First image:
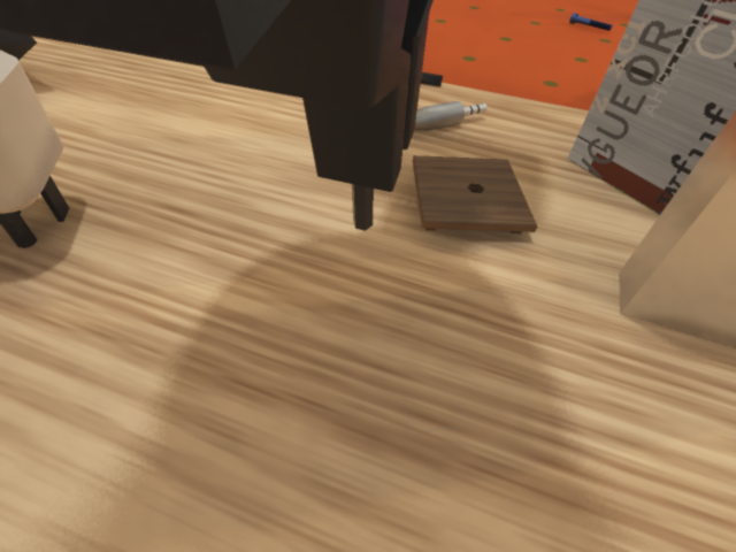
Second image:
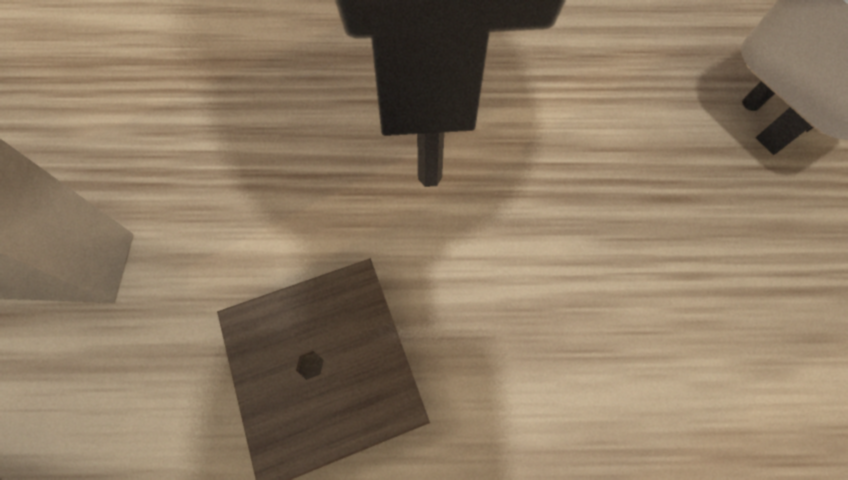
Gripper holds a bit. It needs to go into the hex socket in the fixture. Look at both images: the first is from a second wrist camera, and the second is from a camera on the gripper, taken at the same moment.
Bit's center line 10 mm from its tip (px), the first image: [362, 196]
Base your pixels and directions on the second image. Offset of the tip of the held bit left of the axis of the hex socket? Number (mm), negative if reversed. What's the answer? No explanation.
-33
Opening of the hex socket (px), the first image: [476, 188]
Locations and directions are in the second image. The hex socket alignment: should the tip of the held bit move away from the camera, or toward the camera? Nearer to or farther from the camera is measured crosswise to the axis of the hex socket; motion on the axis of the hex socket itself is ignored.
Toward
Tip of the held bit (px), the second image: [430, 179]
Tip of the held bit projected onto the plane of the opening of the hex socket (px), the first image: [362, 242]
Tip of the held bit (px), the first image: [363, 223]
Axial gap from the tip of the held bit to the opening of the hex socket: 6 mm
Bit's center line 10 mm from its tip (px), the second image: [430, 146]
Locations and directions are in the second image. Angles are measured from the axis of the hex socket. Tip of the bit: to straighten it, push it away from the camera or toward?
Away
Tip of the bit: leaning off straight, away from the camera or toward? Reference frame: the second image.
Toward
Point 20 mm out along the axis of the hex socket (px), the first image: [493, 128]
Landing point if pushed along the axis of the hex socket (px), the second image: [429, 193]
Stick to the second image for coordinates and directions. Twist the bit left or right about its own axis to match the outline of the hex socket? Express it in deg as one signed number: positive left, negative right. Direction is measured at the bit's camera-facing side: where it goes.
-16.3
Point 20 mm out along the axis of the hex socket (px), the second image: [284, 348]
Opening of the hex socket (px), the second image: [309, 365]
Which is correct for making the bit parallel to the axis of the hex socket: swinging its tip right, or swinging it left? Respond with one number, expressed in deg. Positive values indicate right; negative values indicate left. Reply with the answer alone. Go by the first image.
-0.7
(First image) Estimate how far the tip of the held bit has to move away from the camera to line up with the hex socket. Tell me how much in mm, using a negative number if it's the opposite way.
+34
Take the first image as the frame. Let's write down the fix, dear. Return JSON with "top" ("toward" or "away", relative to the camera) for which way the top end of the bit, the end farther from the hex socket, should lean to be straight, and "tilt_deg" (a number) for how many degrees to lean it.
{"top": "away", "tilt_deg": 10.8}
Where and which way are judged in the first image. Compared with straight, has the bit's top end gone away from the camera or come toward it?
Toward
